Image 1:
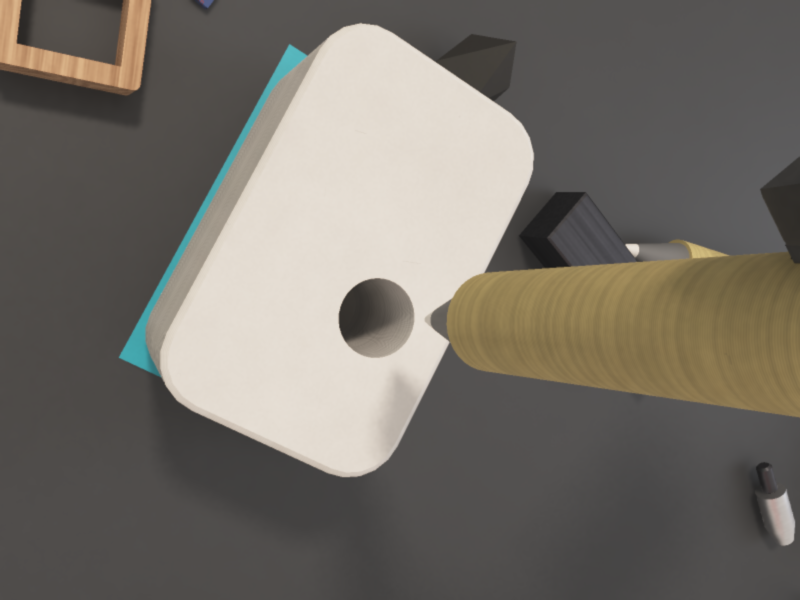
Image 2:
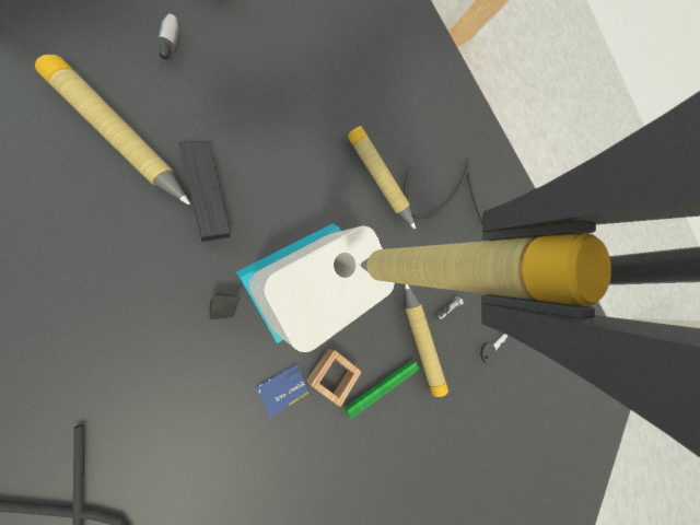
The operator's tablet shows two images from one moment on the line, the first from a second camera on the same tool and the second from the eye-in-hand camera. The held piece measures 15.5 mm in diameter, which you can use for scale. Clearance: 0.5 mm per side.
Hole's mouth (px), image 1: x=377, y=318
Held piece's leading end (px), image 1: x=428, y=319
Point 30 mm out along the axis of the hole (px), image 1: x=431, y=332
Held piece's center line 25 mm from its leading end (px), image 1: x=498, y=322
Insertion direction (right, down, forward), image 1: [-0.34, -0.06, 0.94]
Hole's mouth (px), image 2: x=345, y=265
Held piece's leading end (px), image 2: x=360, y=264
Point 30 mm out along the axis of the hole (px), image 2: x=371, y=264
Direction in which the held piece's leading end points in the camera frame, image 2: [-0.40, 0.00, 0.92]
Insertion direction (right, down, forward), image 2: [-0.48, 0.02, 0.88]
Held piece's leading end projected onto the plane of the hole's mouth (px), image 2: x=341, y=265
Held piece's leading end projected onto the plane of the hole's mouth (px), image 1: x=387, y=310

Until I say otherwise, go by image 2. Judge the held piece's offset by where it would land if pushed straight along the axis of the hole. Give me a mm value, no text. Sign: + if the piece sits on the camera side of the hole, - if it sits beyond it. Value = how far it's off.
2.7

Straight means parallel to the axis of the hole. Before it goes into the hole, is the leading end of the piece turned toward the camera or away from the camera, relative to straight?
away

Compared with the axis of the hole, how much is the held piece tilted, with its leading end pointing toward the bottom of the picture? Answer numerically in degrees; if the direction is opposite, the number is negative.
-1

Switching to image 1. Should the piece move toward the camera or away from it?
toward

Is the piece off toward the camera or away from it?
away
